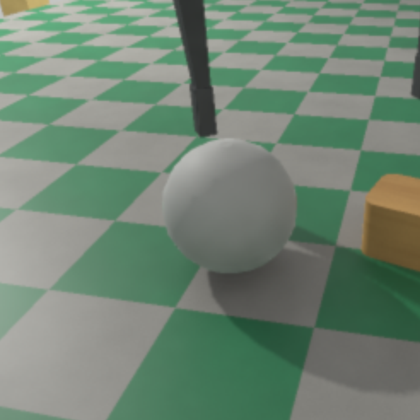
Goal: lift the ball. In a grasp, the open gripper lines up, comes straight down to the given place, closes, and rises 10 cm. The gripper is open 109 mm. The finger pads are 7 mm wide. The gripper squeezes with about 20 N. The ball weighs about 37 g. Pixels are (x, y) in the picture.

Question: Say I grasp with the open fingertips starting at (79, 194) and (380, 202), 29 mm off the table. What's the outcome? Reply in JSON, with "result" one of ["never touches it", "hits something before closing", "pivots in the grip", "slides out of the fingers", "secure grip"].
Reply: {"result": "secure grip"}
